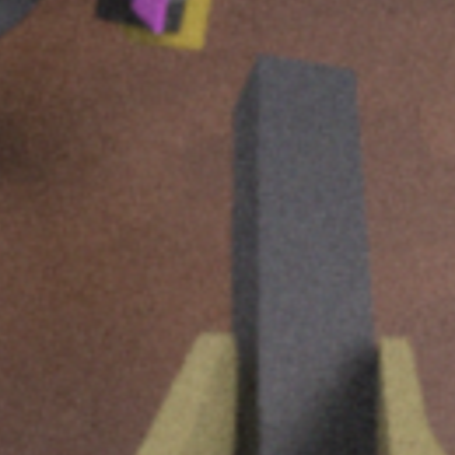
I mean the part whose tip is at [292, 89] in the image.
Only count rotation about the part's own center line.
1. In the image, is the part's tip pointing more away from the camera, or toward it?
away
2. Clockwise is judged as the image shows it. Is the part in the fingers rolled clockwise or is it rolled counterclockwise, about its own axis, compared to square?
clockwise
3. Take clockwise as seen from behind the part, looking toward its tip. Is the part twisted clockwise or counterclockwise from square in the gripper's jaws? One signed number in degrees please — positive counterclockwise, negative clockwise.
-20
